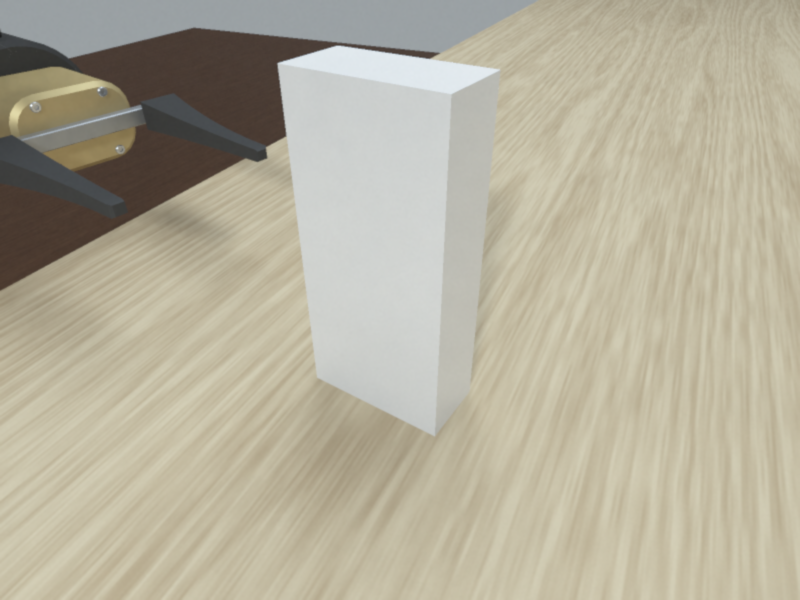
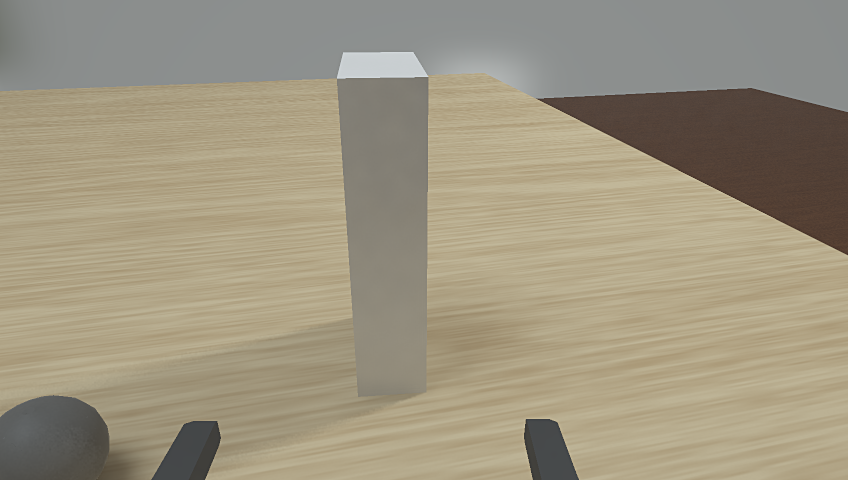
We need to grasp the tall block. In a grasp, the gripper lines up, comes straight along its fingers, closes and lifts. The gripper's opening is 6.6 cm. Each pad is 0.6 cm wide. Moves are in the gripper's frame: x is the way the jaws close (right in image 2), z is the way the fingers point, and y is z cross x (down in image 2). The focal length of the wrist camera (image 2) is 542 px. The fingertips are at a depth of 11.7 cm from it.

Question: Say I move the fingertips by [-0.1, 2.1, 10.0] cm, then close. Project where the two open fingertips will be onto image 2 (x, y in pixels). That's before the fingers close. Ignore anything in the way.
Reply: [309, 278] and [474, 277]

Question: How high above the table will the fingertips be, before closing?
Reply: 3.9 cm

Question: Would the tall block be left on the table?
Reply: No.

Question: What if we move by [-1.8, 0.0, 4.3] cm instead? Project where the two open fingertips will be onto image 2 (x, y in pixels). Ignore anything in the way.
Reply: [204, 316] and [435, 315]

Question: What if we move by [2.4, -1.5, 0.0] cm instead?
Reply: [323, 373] and [646, 371]

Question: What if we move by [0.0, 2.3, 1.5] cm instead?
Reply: [252, 450] and [507, 448]

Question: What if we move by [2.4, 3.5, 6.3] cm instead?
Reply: [362, 366] and [551, 365]

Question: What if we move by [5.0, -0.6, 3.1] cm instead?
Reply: [444, 320] and [694, 319]

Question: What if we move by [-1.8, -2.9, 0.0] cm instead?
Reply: [98, 319] and [442, 318]

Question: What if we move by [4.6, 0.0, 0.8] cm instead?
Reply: [430, 401] and [716, 400]

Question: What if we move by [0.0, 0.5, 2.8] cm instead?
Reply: [257, 364] and [504, 363]
